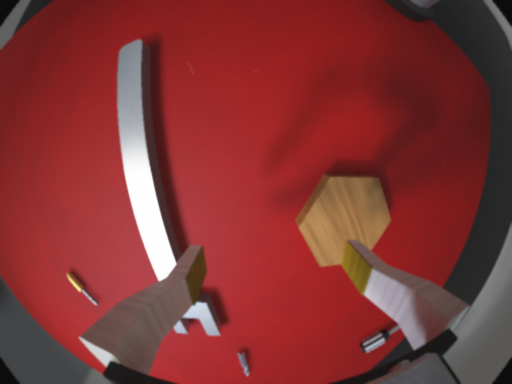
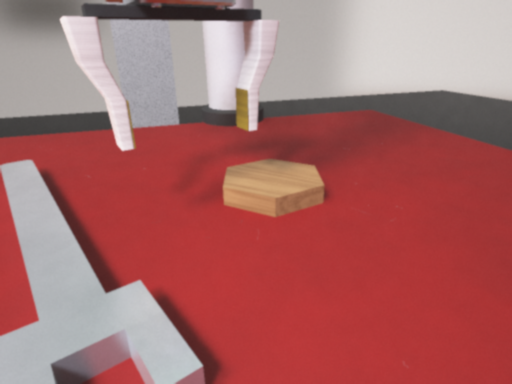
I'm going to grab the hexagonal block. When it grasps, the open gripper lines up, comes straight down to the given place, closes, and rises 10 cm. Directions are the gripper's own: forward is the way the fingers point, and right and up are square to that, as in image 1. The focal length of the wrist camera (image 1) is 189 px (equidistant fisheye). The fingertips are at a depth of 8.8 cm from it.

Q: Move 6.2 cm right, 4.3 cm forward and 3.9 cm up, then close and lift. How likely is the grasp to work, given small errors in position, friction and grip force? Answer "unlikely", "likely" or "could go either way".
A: unlikely

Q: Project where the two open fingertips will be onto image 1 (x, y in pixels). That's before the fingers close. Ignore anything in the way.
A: [310, 168] and [392, 170]

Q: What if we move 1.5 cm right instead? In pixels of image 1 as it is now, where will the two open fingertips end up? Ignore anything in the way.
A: [235, 259] and [367, 249]

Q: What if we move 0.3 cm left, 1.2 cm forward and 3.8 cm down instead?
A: [213, 296] and [321, 292]

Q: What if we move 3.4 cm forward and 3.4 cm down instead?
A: [222, 271] and [317, 268]

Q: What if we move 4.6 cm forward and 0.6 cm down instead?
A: [221, 231] and [317, 228]
